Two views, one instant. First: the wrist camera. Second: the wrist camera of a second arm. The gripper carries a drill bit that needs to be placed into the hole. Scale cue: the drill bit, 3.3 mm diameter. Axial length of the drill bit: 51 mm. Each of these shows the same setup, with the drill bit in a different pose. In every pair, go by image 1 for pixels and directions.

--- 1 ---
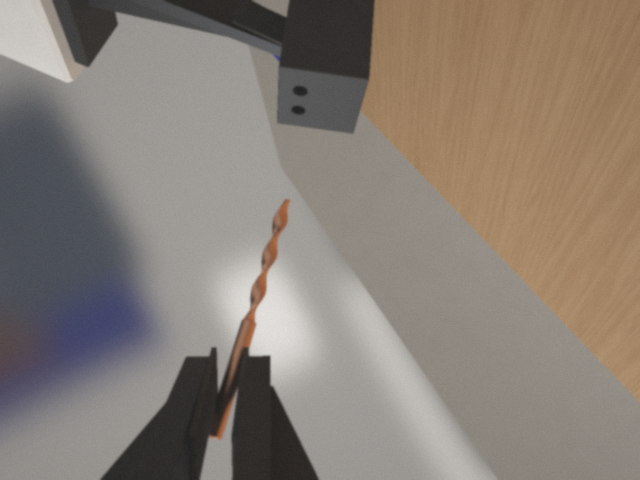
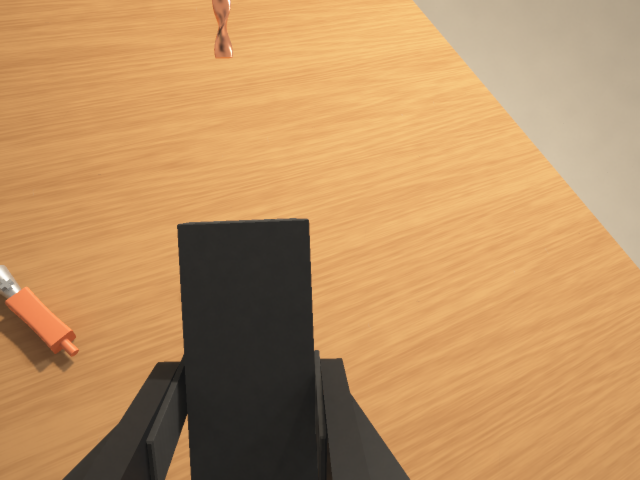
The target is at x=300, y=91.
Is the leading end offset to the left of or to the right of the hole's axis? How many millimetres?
right, 0.2 mm

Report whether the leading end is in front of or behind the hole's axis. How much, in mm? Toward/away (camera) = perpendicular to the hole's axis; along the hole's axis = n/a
behind, 1.5 mm

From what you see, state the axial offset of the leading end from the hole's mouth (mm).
29.6 mm

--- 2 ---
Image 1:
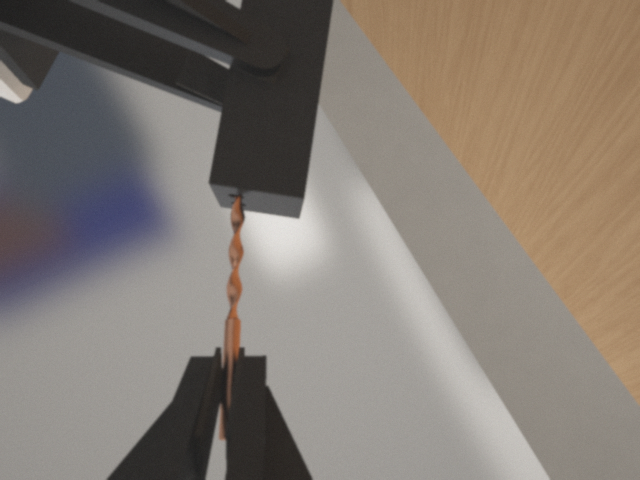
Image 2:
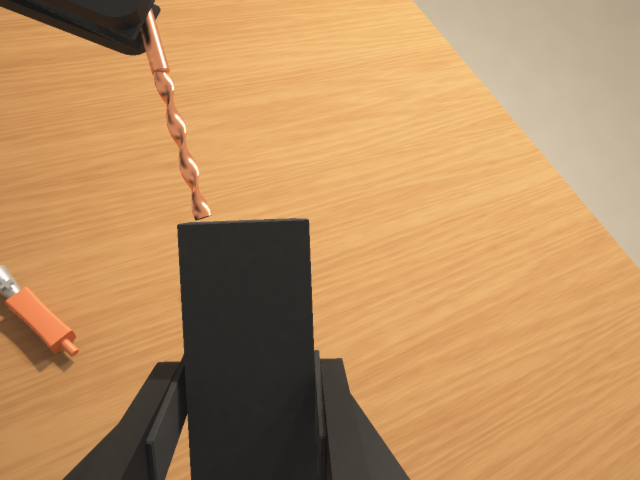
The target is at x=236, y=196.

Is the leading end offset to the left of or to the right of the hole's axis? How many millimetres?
right, 0.6 mm

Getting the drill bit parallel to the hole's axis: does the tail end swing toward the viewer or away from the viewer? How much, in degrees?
away, 14 degrees

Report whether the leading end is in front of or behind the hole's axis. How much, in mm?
in front, 3.7 mm

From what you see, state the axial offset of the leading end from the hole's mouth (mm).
0.9 mm

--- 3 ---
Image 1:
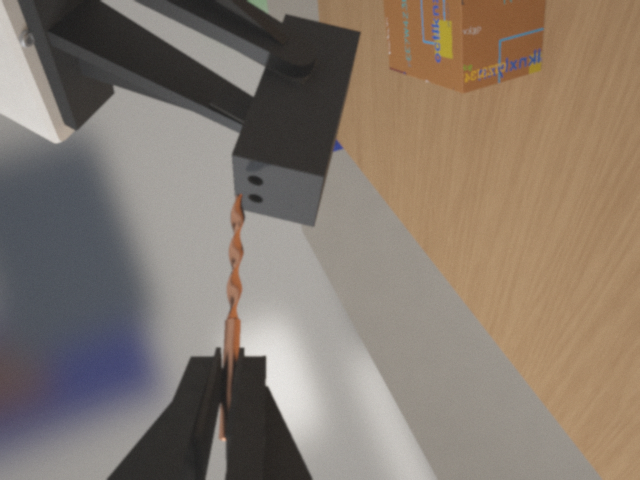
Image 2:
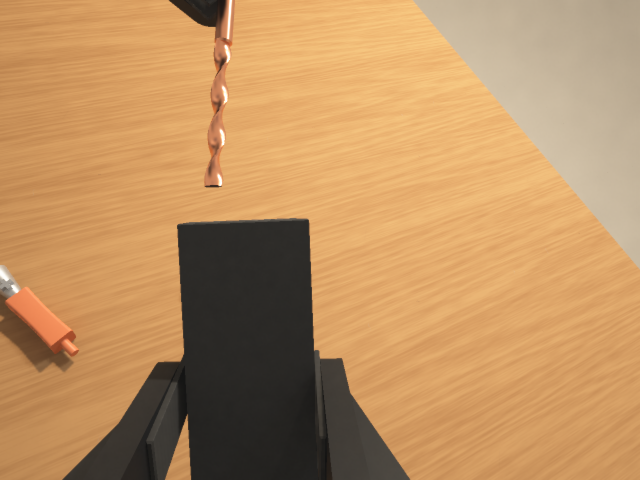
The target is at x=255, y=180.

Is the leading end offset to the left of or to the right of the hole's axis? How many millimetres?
left, 2.4 mm

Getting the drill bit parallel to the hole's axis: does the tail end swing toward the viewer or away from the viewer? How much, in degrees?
toward, 3 degrees

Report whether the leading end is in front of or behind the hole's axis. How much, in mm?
in front, 1.0 mm

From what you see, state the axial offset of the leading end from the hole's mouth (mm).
6.4 mm

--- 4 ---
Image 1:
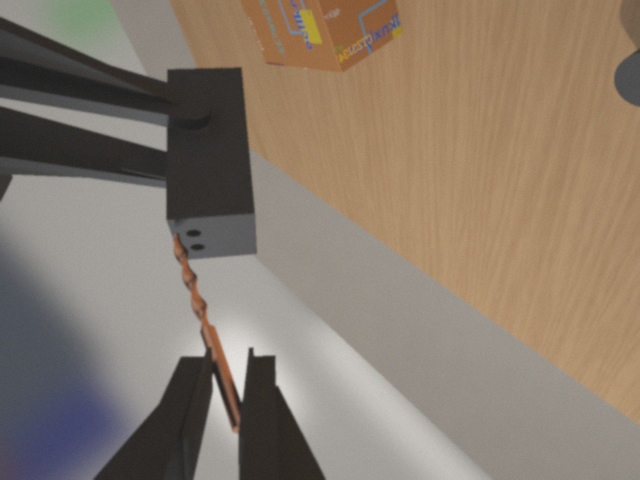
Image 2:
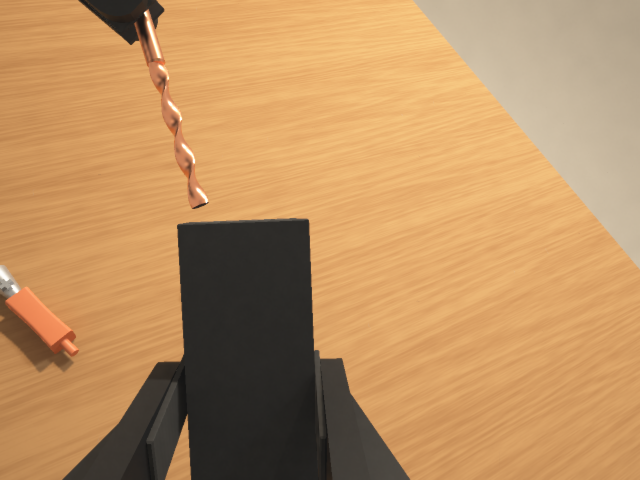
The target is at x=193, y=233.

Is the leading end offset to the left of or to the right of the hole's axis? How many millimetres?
left, 4.2 mm

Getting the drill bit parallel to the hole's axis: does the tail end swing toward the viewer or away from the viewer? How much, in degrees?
away, 17 degrees

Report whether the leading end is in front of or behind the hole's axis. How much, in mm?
in front, 3.2 mm

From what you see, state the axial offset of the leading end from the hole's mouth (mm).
3.0 mm
